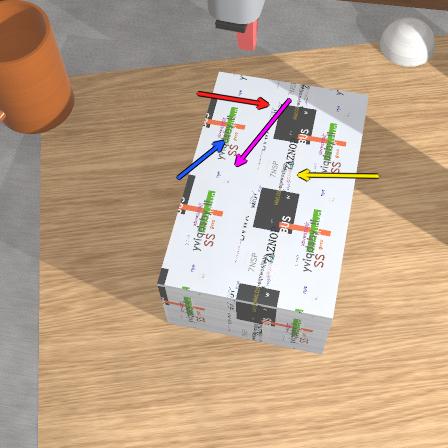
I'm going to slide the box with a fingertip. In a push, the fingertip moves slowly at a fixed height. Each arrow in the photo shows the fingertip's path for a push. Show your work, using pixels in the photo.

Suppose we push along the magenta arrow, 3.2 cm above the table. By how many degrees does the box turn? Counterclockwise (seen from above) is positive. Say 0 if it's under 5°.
Center of mass: [268, 208]
Path: [289, 100] to [237, 164]
Looking along the push, its line passes 5.2 cm right of the center of mass.
Pushing on the right turns it counterclockwise.
Answer: 16
